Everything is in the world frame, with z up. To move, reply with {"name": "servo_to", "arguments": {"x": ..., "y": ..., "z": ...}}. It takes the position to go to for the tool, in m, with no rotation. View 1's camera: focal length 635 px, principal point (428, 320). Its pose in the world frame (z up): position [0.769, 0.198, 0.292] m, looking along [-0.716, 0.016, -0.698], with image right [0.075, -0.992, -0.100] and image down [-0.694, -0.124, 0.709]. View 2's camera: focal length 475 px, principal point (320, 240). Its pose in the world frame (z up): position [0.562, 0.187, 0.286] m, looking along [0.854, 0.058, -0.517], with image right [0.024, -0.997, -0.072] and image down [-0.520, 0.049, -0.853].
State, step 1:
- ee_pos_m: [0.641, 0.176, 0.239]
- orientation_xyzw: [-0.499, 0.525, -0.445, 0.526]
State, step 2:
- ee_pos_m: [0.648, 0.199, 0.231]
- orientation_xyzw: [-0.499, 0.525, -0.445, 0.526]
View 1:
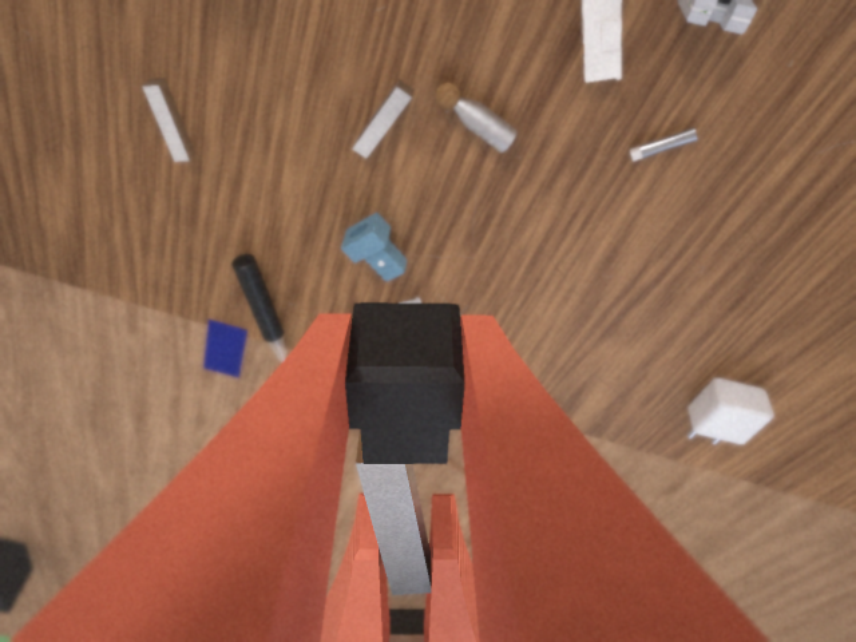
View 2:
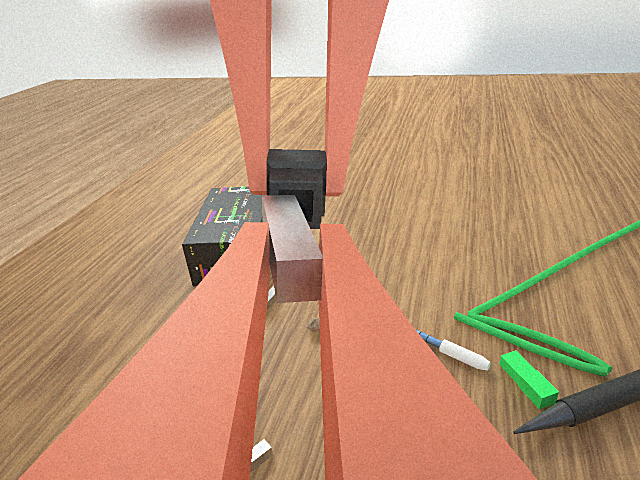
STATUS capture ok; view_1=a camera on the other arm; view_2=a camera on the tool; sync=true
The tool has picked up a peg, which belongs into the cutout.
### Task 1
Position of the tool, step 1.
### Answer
[0.641, 0.176, 0.239]
